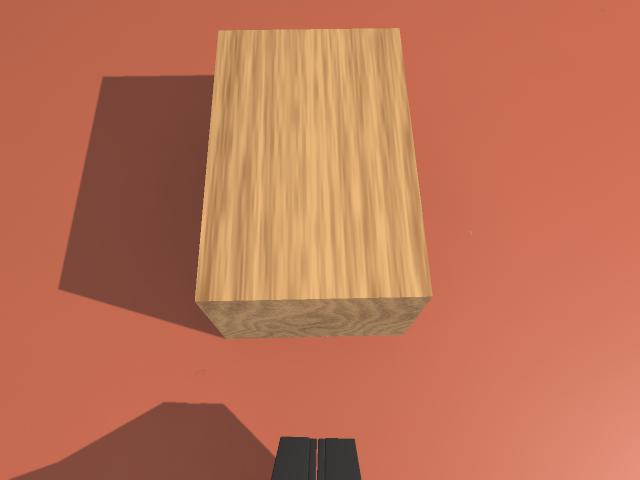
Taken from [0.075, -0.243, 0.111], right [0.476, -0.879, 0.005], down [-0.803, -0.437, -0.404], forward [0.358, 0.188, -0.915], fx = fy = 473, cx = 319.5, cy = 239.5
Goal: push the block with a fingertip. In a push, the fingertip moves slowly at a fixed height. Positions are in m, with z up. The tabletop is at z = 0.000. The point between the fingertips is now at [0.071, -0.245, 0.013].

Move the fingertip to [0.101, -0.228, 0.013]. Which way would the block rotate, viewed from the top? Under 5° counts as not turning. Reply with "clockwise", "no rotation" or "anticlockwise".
no rotation

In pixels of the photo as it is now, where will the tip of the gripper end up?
[314, 294]

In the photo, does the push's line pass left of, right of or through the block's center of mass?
Through it
